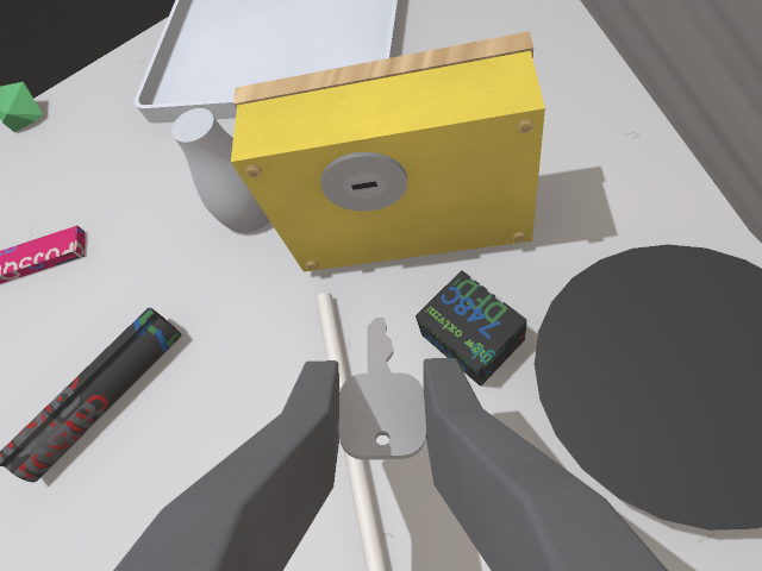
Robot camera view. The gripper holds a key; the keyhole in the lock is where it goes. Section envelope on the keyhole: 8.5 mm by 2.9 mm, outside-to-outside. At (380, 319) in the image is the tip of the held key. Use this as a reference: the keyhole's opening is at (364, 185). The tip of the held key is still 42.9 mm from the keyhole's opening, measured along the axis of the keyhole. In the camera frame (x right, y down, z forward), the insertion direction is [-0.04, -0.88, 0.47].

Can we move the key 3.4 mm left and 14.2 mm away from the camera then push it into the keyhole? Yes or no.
No. That move goes the wrong way. Swing the key's tail end 6° away from the camera, pivoting on its tip. Turn it 11° counterclockwise, as seen from its tail end. Shift the key 3.4 mm left and 14.2 mm toward the camera. Then slide it straight in.

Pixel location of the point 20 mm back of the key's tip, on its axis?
(381, 377)

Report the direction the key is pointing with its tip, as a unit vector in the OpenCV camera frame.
[-0.02, -0.83, 0.55]

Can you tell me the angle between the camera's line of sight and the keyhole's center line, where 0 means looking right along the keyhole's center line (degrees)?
52°

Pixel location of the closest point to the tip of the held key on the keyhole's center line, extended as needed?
(368, 300)

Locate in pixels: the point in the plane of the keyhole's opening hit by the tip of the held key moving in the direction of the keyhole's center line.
(375, 210)

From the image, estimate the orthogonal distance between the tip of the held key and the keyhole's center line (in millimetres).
14.6 mm
